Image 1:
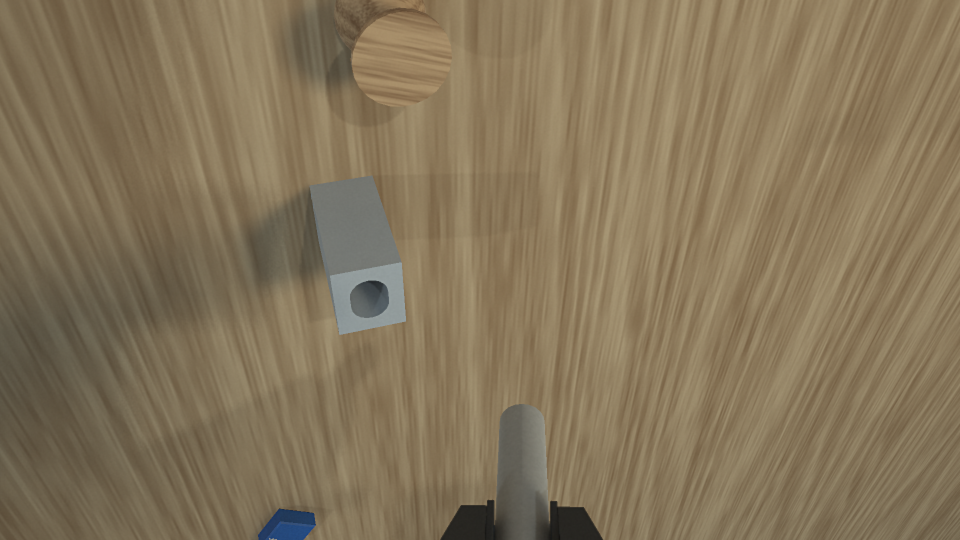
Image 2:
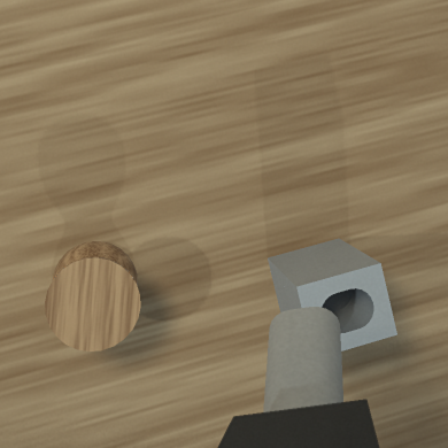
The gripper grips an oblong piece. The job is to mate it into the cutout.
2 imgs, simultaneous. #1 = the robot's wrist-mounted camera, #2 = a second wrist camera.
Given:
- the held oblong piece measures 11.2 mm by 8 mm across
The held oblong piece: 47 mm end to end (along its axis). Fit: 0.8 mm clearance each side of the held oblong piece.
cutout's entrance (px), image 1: (369, 299)
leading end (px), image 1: (522, 429)
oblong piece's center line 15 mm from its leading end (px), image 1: (522, 486)
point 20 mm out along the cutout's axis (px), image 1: (385, 357)
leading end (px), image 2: (304, 329)
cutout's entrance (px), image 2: (347, 311)
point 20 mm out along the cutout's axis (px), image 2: (373, 333)
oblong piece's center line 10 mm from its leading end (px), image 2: (304, 371)
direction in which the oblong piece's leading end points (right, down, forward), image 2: [0.05, -0.41, 0.91]
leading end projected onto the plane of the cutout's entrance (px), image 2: (245, 260)
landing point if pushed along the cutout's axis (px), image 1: (436, 223)
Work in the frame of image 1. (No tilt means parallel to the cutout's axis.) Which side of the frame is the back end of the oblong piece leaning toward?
Left
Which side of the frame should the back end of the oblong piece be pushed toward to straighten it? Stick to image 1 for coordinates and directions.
Right
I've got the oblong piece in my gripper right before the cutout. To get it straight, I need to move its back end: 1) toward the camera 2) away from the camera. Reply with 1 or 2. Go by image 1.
2
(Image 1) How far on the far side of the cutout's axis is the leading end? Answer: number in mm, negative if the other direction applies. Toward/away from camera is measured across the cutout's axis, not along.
-16.5
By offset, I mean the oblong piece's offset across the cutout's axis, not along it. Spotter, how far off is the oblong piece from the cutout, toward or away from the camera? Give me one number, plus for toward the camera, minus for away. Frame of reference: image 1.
+16.5 mm
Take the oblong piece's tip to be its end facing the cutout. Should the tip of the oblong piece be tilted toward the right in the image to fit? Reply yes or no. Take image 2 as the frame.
no
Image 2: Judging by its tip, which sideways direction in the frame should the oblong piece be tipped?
Left
